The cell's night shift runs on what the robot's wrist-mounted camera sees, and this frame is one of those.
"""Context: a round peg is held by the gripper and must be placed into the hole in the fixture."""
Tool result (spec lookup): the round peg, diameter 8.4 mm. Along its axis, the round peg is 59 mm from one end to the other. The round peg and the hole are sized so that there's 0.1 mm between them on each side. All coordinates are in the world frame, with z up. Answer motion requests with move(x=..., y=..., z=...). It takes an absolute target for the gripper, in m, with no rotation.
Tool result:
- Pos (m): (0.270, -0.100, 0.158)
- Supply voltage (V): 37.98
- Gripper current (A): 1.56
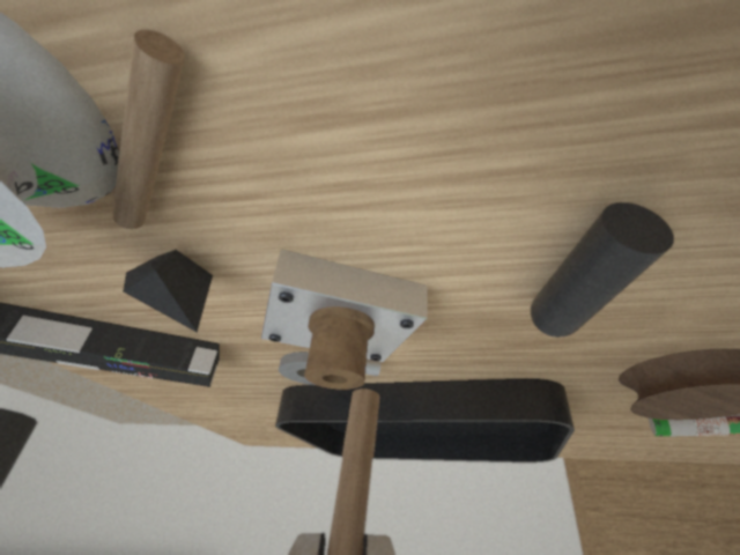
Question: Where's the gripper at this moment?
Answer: (0.270, -0.100, 0.158)
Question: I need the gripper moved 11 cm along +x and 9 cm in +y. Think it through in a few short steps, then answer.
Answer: Now at (0.270, -0.100, 0.158)
Move by (0.110, 0.090, 0.000)
x: 0.270 + 0.110 = 0.380
y: -0.100 + 0.090 = -0.010
z: 0.158 + 0.000 = 0.158
Answer: move(x=0.380, y=-0.010, z=0.158)
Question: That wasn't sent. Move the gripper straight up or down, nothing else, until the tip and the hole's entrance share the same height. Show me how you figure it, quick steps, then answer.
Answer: Now at (0.270, -0.100, 0.158)
Move by (0.000, 0.000, -0.007)
x: 0.270 + 0.000 = 0.270
y: -0.100 + 0.000 = -0.100
z: 0.158 - 0.007 = 0.151
Answer: move(x=0.270, y=-0.100, z=0.151)
